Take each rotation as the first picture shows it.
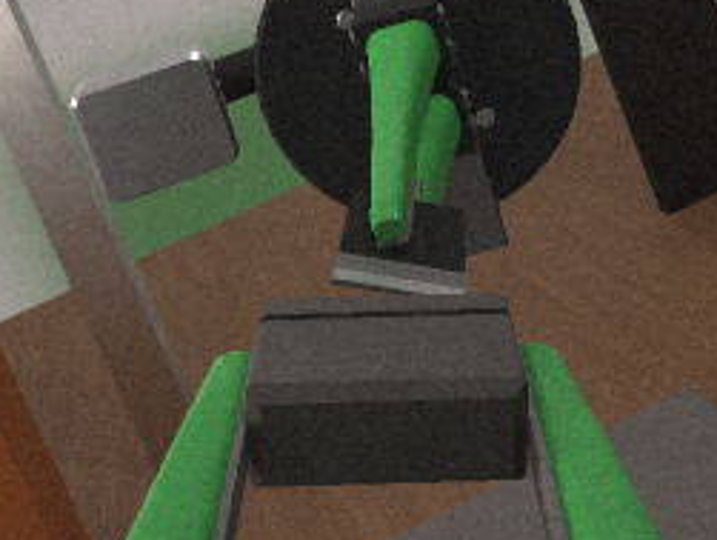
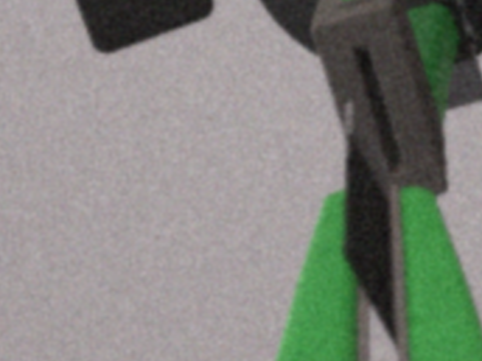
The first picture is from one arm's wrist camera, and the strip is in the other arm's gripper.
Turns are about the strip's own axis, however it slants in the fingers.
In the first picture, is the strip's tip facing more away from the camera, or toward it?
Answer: Toward

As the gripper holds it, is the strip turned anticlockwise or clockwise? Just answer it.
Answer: Clockwise
